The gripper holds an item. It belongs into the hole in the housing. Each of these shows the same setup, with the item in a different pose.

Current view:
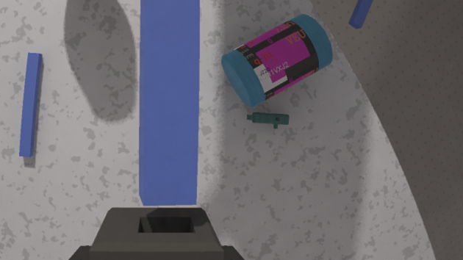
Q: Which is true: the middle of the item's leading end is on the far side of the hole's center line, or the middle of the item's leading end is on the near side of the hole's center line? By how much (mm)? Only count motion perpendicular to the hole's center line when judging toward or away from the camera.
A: 0.0 mm
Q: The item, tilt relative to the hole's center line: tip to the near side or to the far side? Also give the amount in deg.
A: 0 degrees
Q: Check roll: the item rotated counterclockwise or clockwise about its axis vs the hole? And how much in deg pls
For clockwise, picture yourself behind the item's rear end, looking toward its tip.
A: counterclockwise, 7 degrees
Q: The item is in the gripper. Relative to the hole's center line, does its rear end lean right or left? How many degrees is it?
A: right, 1 degree
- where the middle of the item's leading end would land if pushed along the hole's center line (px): (166, 224)

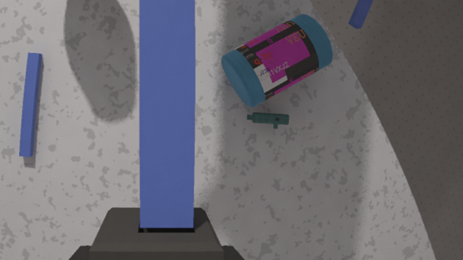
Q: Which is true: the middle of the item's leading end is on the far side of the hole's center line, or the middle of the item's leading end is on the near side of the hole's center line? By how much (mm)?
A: 0.0 mm
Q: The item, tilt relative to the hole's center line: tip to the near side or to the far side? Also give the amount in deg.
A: 0 degrees
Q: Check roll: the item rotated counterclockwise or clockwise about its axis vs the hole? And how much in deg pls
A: 0 degrees
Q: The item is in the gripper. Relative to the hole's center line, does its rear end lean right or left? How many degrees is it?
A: 0 degrees
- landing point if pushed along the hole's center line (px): (166, 224)

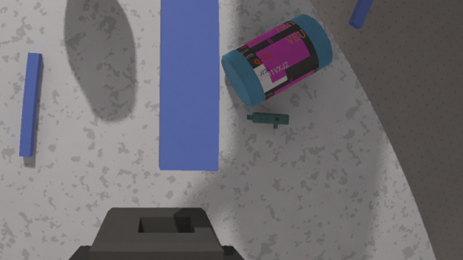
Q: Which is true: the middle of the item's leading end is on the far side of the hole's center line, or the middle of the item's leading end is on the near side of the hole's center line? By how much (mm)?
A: near side, 3.9 mm
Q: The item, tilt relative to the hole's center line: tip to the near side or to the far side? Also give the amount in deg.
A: near side, 5 degrees
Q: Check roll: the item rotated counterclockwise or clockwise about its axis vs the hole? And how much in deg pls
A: counterclockwise, 1 degree
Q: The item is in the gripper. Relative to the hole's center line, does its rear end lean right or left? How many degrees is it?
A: 0 degrees
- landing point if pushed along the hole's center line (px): (185, 230)

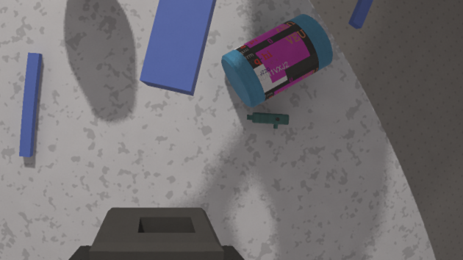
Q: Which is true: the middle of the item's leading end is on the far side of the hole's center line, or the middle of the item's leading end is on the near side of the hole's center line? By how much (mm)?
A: far side, 3.7 mm
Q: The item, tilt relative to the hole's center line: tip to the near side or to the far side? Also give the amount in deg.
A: near side, 1 degree
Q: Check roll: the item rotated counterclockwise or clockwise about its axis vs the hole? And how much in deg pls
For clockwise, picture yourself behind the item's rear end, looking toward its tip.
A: clockwise, 9 degrees
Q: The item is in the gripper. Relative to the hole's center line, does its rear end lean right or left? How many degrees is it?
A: right, 13 degrees
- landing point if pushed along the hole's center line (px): (167, 219)

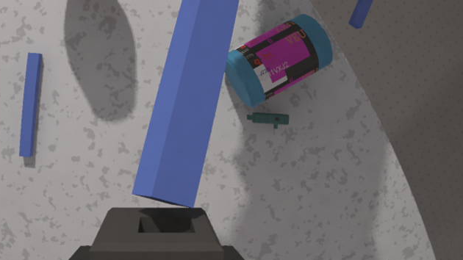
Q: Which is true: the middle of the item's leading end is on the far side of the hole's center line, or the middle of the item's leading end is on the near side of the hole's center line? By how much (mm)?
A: far side, 4.9 mm
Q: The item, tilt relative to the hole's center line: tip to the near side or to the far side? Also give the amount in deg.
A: near side, 16 degrees
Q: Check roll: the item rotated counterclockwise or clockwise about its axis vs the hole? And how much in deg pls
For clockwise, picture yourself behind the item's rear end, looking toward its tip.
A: counterclockwise, 25 degrees
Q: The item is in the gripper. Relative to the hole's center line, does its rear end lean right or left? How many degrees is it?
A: right, 13 degrees
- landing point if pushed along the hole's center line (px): (161, 217)

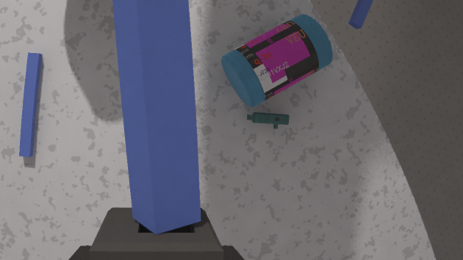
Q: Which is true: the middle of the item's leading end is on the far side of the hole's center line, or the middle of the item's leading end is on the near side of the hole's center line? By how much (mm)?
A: near side, 0.2 mm
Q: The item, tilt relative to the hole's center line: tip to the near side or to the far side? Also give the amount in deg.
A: far side, 7 degrees
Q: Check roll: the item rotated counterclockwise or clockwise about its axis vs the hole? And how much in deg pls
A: counterclockwise, 28 degrees
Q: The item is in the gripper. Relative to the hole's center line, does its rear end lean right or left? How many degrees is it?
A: left, 4 degrees
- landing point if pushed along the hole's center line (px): (166, 224)

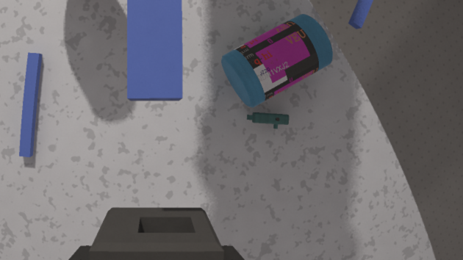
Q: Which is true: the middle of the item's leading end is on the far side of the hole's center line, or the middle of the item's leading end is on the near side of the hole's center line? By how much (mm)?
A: far side, 0.9 mm
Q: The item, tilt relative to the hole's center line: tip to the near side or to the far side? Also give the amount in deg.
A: near side, 1 degree
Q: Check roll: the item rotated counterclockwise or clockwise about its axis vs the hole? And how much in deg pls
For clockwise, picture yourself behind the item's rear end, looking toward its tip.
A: 0 degrees
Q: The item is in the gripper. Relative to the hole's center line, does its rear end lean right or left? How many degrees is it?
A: 0 degrees
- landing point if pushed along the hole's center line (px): (155, 223)
